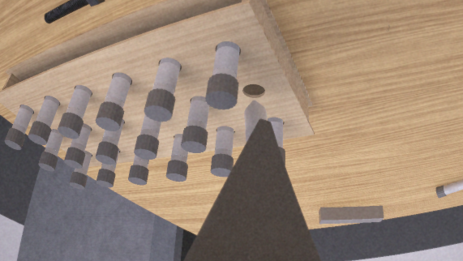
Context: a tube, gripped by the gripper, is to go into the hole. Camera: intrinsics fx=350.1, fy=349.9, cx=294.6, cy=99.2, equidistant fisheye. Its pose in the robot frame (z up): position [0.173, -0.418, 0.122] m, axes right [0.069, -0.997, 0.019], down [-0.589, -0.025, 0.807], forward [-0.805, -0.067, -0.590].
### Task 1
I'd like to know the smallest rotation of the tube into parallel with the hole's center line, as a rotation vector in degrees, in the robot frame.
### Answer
[-6, -22, 0]
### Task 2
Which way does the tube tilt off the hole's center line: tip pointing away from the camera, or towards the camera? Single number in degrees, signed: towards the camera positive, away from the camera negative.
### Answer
-23
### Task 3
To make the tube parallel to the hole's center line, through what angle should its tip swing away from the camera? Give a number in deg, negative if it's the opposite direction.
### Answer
-23
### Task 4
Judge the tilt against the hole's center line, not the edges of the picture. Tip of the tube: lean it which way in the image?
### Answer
Right
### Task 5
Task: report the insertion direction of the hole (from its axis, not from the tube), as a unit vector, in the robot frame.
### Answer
[0.00, 0.00, -1.00]
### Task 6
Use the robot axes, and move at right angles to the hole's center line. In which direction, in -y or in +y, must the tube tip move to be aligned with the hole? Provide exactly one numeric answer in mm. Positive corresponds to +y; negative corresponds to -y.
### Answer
0.7
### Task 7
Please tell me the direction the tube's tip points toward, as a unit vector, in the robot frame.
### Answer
[-0.38, 0.11, -0.92]
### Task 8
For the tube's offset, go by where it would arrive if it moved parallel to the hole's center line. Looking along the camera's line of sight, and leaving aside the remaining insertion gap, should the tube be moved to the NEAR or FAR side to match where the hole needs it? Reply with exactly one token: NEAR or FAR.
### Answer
FAR
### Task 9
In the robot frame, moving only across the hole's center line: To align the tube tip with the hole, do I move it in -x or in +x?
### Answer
-x
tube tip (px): [254, 102]
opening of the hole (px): [253, 91]
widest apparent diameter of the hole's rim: 23 px
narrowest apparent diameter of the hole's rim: 14 px
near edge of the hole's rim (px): [254, 84]
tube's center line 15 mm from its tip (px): [256, 121]
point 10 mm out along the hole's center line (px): [252, 108]
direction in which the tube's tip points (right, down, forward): [-0.15, -0.52, 0.84]
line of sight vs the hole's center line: 53°
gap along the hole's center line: 8.7 mm
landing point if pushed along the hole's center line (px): [255, 87]
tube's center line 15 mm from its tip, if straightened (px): [252, 131]
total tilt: 23°
